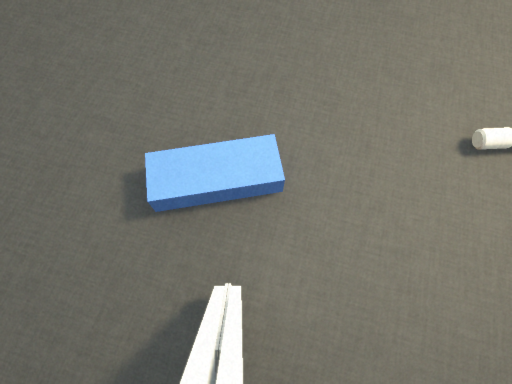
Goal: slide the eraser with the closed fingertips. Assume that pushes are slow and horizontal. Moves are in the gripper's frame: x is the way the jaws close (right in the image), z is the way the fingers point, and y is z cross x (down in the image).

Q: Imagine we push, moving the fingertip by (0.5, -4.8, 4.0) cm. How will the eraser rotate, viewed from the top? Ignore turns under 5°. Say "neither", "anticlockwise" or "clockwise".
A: anticlockwise

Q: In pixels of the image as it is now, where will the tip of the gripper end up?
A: (243, 152)

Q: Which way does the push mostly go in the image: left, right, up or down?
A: up

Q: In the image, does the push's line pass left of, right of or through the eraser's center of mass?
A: Right of it
